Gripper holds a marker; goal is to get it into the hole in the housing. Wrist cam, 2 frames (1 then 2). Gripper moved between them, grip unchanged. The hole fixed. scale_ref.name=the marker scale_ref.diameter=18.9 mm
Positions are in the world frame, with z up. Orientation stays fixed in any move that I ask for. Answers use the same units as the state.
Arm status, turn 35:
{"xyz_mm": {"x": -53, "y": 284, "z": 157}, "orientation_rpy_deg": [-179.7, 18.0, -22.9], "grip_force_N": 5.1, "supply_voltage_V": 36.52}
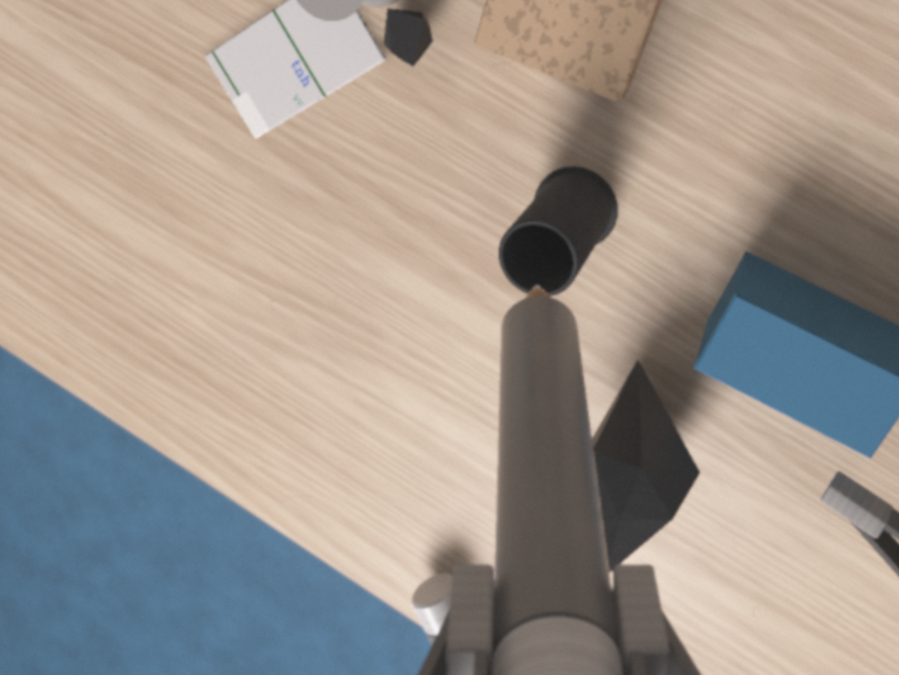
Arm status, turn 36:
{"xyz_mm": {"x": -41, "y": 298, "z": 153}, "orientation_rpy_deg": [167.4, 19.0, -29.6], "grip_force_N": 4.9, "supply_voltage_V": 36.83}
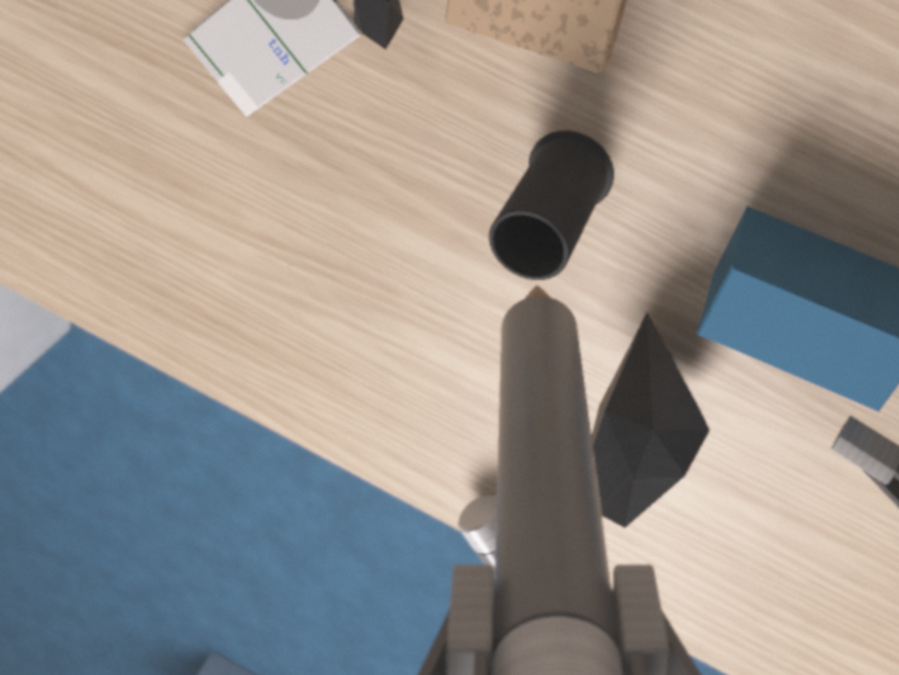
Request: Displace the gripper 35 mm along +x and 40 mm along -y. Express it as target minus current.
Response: {"x": 35, "y": -40, "z": 0}
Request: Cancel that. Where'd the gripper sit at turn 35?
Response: {"x": -53, "y": 284, "z": 157}
